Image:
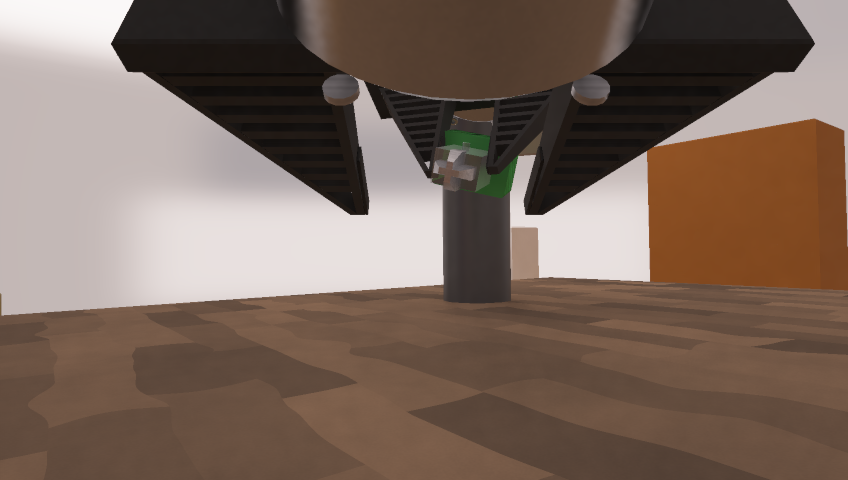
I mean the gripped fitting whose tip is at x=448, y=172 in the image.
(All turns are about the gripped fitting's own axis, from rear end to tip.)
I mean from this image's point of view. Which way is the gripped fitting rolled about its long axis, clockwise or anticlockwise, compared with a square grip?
clockwise
